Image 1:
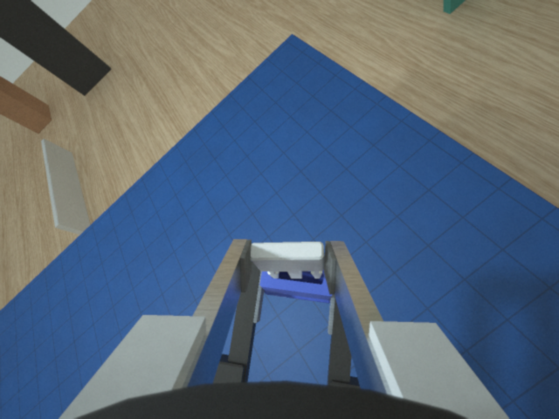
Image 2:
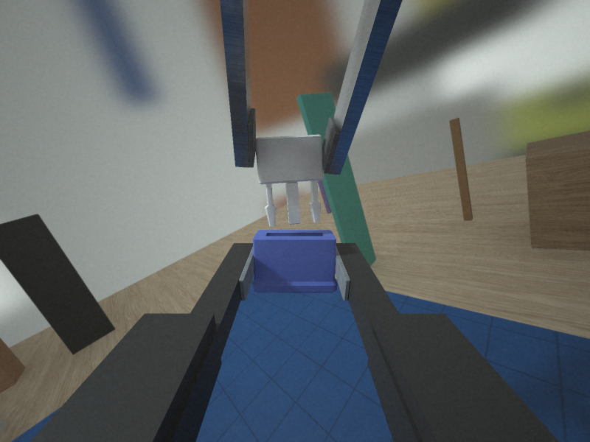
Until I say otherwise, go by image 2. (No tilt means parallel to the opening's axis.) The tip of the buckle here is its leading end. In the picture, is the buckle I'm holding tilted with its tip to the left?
No
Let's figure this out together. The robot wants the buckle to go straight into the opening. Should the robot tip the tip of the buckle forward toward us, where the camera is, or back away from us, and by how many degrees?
Back away from us, 2.4 degrees.
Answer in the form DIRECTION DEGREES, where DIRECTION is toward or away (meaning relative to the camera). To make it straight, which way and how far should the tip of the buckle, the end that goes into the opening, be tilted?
away 2.4
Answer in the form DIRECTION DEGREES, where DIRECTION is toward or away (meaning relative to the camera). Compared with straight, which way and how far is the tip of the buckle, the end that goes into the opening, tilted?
toward 2.4
